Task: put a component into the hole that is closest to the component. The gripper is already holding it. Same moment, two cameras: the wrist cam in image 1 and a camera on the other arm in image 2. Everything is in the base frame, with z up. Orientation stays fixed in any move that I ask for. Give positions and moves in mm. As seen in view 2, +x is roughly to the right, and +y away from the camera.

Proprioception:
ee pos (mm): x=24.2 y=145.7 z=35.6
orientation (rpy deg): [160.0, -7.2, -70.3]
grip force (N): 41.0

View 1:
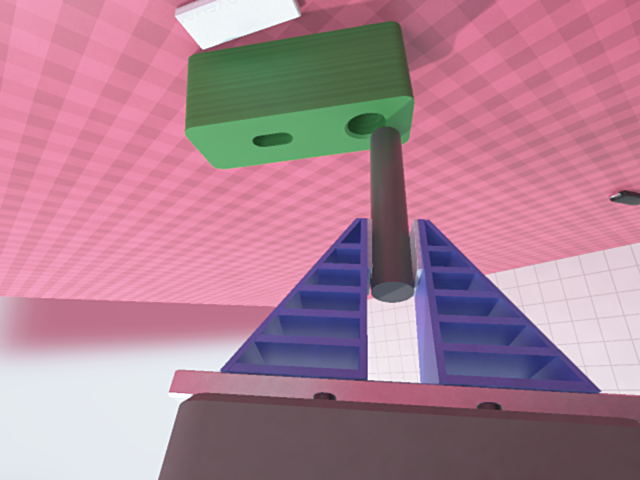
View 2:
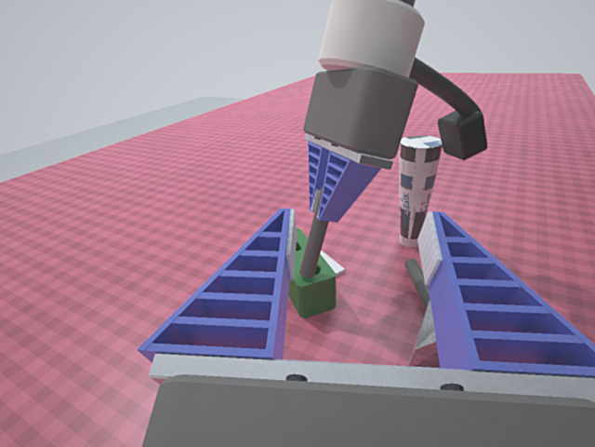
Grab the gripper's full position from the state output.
x=24.2 y=145.7 z=35.6
